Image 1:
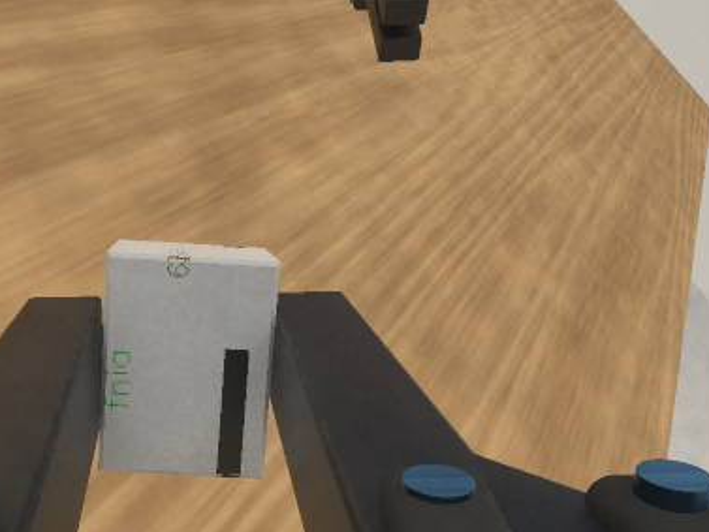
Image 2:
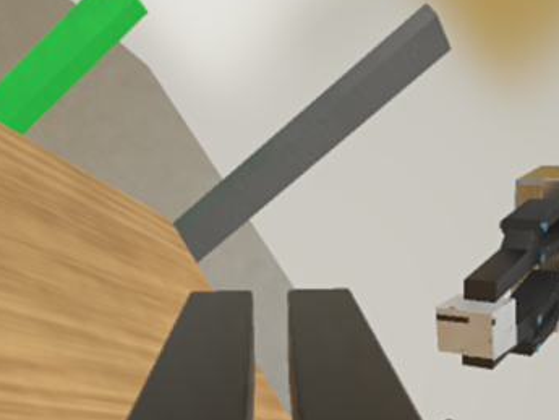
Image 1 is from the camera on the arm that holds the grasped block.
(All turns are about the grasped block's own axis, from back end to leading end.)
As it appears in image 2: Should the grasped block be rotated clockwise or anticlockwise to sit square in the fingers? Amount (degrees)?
Clockwise, 5 degrees
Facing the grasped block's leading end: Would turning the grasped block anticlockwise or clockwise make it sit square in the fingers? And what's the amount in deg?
Clockwise, 5 degrees
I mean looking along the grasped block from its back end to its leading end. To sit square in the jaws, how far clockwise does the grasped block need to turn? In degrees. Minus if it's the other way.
-5
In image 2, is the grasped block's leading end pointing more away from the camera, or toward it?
Toward
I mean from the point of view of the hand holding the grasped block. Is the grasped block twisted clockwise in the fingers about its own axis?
Yes
